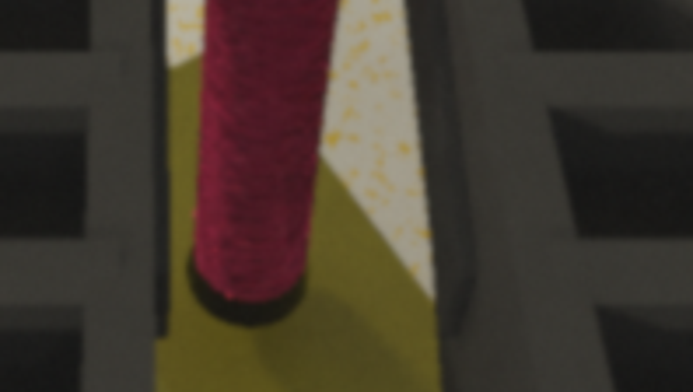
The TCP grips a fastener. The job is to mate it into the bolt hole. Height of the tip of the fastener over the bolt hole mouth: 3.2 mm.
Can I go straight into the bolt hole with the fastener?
Yes. It's lined up and straight, so slide it straight in.
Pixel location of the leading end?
(250, 250)
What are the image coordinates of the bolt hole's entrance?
(247, 270)
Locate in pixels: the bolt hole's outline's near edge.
(242, 328)
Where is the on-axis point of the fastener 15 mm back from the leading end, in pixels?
(260, 132)
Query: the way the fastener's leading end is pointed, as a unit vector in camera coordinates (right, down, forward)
[0.00, 0.68, 0.73]
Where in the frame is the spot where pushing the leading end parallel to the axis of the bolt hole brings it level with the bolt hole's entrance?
(248, 272)
